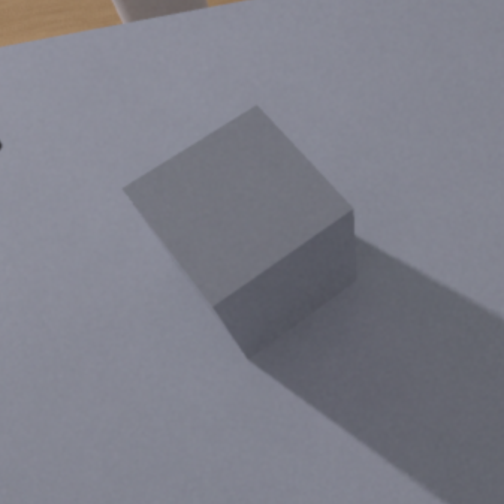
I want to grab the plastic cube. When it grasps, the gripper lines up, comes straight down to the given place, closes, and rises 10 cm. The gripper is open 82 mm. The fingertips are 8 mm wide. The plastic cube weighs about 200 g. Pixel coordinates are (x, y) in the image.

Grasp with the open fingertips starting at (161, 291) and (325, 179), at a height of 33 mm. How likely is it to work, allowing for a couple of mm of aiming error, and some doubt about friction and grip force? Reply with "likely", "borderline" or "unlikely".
likely
